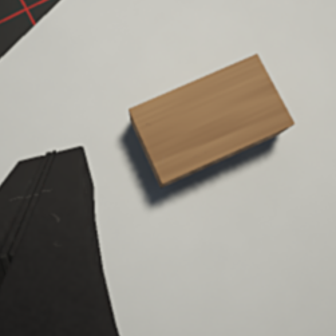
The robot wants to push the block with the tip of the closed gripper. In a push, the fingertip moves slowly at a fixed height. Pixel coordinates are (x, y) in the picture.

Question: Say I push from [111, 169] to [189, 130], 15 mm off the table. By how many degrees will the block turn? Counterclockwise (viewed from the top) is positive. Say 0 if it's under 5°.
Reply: 0
